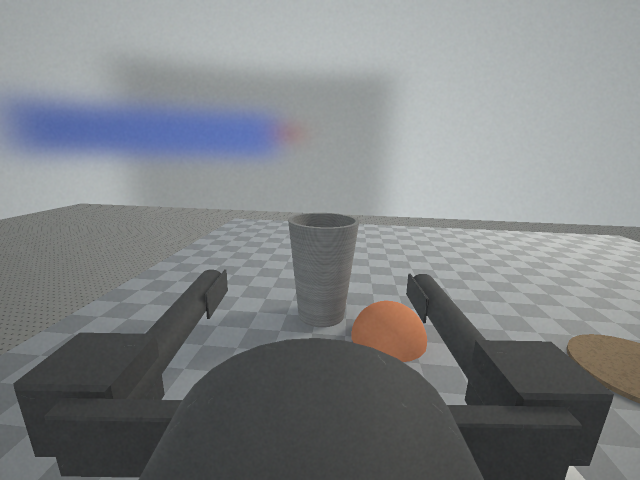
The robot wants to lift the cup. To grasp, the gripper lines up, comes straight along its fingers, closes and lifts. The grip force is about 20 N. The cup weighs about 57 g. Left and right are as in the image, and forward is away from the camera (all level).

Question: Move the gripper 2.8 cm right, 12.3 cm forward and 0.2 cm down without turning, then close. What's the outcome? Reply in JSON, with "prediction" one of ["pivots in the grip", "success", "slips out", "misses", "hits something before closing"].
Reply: {"prediction": "hits something before closing"}

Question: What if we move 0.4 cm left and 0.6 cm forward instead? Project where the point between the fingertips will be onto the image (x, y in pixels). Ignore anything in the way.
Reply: (309, 276)

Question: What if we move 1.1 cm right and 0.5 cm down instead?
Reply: (338, 291)
